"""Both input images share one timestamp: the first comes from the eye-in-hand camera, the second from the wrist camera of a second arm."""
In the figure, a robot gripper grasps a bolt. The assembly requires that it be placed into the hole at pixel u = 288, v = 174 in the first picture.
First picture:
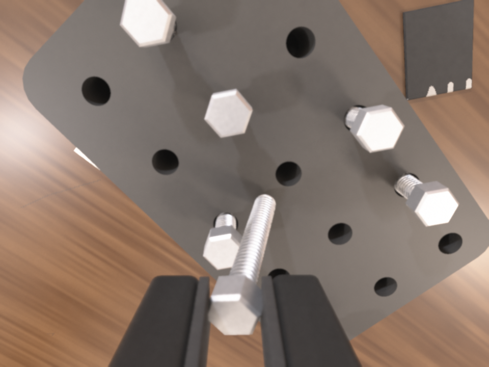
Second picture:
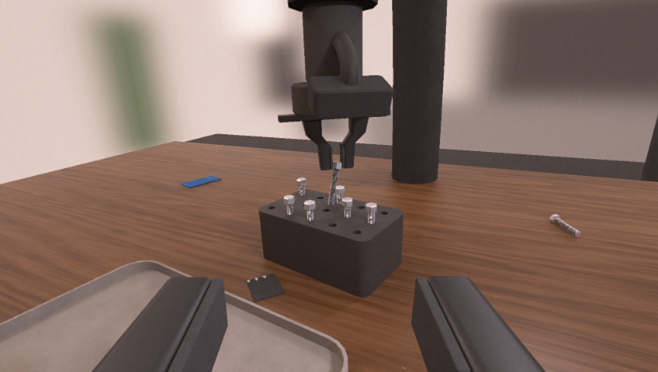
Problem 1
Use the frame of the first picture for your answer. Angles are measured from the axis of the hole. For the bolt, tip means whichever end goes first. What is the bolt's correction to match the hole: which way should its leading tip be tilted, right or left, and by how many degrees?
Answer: Left, 14 degrees
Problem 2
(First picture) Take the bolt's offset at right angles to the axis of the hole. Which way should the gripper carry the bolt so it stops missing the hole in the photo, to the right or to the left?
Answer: It should carry it to the right.
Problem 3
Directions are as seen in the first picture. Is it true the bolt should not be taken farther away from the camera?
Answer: Yes
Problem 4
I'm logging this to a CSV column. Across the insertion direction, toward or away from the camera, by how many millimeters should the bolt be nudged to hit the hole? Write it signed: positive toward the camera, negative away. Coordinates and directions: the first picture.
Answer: 5.4
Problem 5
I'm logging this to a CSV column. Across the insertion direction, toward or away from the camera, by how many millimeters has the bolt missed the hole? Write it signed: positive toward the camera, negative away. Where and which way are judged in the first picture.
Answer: -5.4
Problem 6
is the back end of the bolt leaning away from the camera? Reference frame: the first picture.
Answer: yes
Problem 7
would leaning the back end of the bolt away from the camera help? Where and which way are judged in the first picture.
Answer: no
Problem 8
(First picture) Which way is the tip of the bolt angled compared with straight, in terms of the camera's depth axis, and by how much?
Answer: Toward the camera, 3°
